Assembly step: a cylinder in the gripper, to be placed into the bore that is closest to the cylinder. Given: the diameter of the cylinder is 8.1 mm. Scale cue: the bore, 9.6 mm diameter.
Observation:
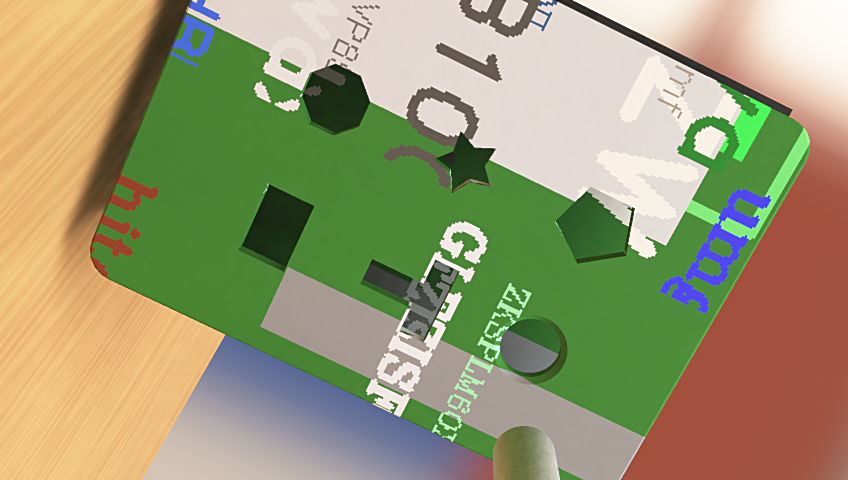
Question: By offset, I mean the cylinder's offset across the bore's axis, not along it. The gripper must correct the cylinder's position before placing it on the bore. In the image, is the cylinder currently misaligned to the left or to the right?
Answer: To the left
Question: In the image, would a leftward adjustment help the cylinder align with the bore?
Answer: No
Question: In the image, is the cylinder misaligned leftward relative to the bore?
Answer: Yes
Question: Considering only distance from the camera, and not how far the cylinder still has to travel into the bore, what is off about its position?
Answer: It is too far from the camera
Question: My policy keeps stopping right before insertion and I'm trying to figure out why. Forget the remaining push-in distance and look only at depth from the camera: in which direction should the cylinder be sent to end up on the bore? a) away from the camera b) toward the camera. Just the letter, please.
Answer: b
